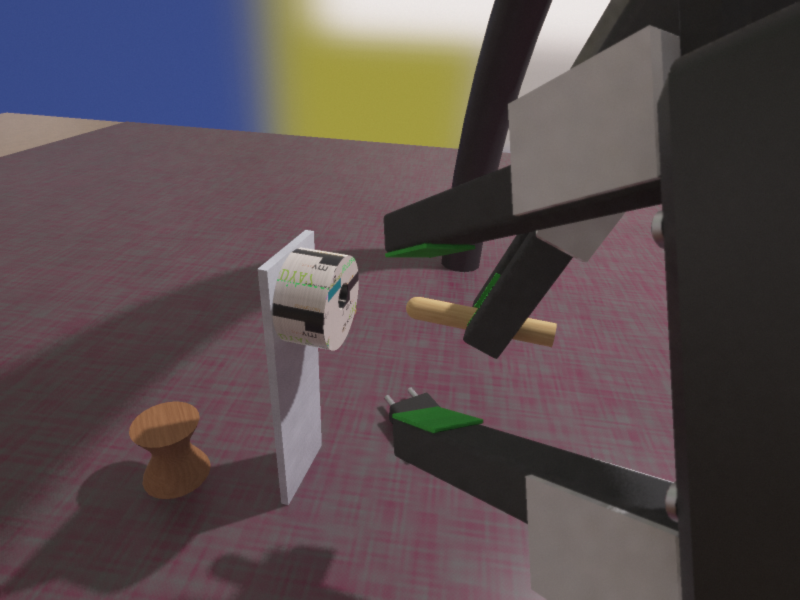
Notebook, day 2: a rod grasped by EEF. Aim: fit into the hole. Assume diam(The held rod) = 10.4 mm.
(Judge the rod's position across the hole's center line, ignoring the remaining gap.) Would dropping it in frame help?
Yes
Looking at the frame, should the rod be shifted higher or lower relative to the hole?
Lower
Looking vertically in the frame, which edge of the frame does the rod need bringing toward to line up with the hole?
The bottom edge
